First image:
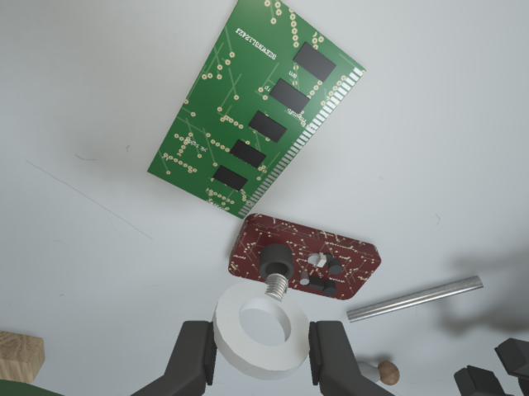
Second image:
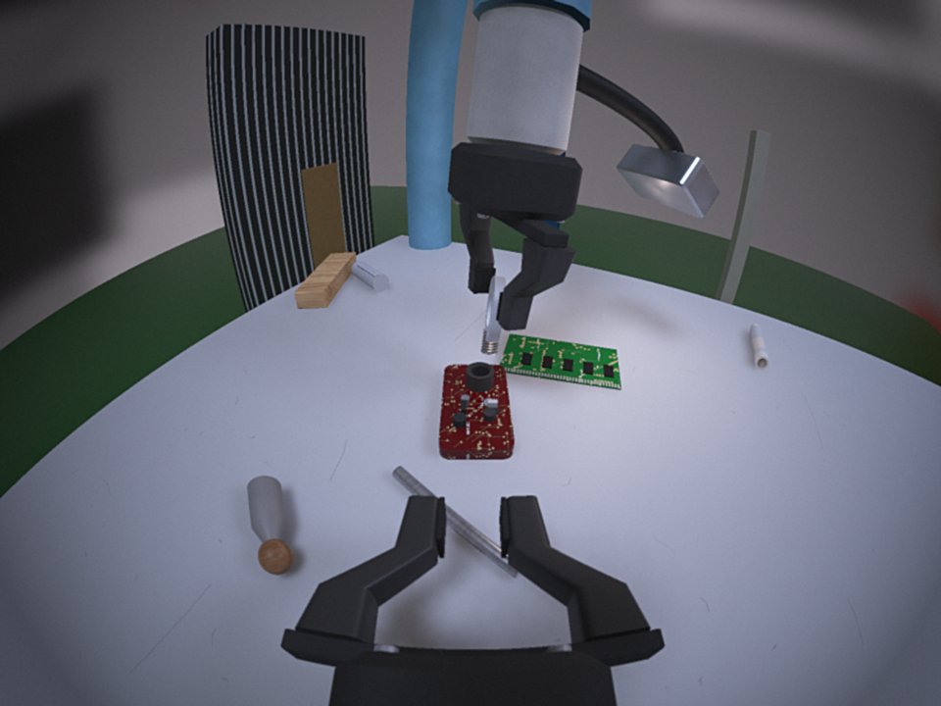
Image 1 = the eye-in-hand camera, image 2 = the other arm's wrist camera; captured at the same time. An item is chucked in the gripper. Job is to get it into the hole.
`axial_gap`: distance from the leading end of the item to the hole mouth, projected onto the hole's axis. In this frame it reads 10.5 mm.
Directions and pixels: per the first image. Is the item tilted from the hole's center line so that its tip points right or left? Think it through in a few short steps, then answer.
Tip at (277, 282)
30 mm back along its center line: (258, 336)
If it were straight, that would be at (280, 350)
The difference has a component of 20.9 px left
At about 2.87 px/mm, that's 20.9 / 2.87 = 7.3 mm
Its tail end leans asin(7.3 / 30) = 14° that way, so its tip points right
So: Right

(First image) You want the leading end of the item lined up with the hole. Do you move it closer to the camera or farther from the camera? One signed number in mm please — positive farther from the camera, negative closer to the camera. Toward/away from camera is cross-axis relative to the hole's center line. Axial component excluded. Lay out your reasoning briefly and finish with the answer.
The first image: tip at (277, 282), hole at (276, 271)
The second image: tip at (489, 352), hole at (479, 369)
Let g be the gap along the axis, d the offset away from the first image's camera, and s the offset to the right in the first image
s ≈ 0.1 mm
In the first image it looks 4.5 mm out along the axis: 0.76 g + 0.65 d = 4.5
In the second image it looks 9.7 mm out along the axis: 0.81 g - 0.25 d - 0.54 s = 9.7
Solving: g = 10.4 mm, d = -5.3 mm
So: 5.3

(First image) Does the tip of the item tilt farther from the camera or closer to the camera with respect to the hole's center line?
Farther
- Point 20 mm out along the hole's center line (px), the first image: (278, 308)
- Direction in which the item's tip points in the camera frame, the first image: [0.26, -0.40, 0.88]
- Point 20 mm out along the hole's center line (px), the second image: (480, 340)
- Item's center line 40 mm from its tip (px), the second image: (498, 281)
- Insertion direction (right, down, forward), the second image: [-0.01, 0.82, 0.57]
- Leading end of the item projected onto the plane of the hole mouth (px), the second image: (488, 367)
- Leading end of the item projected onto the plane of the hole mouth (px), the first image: (276, 263)
